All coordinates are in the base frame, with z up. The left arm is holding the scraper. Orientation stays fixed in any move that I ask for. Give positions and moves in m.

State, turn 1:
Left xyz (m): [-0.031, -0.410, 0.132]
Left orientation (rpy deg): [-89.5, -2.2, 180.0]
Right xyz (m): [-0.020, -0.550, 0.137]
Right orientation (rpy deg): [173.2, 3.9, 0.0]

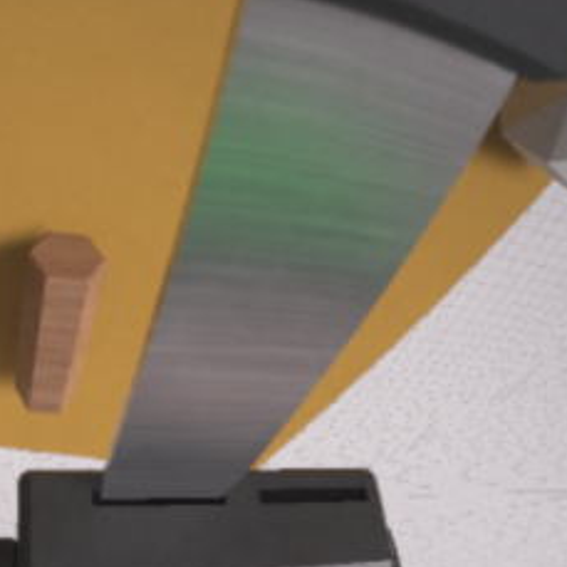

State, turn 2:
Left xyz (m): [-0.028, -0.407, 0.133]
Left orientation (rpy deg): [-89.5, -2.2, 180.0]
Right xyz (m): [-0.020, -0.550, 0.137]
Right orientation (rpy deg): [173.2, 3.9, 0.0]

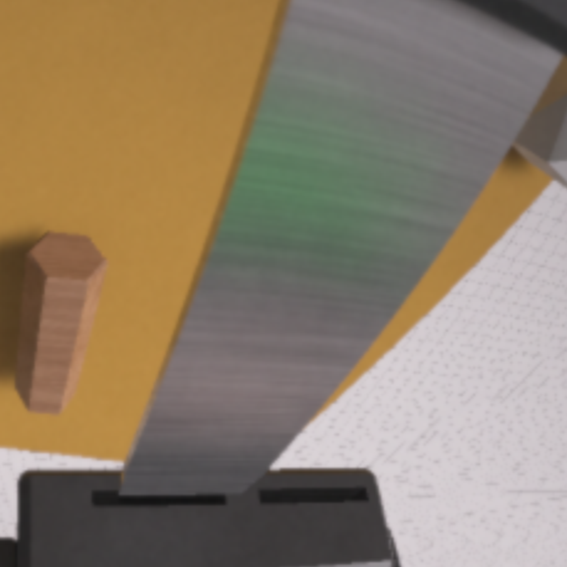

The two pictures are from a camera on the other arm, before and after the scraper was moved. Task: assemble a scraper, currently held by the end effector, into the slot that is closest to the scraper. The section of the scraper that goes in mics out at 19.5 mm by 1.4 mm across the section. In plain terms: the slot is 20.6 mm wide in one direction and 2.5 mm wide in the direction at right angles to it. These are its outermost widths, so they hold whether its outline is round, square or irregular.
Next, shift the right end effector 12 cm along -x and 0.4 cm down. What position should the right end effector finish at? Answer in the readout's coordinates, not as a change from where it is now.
[-0.140, -0.550, 0.133]
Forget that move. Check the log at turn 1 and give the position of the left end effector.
[-0.031, -0.410, 0.132]
